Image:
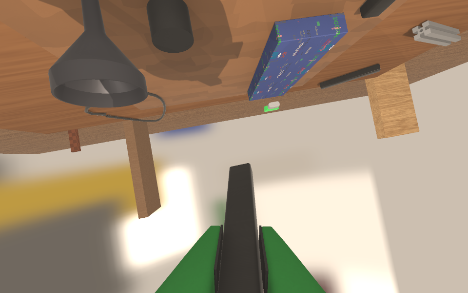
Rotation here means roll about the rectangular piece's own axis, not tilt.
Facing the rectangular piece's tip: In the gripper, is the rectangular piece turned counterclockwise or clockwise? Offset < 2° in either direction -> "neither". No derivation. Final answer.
clockwise
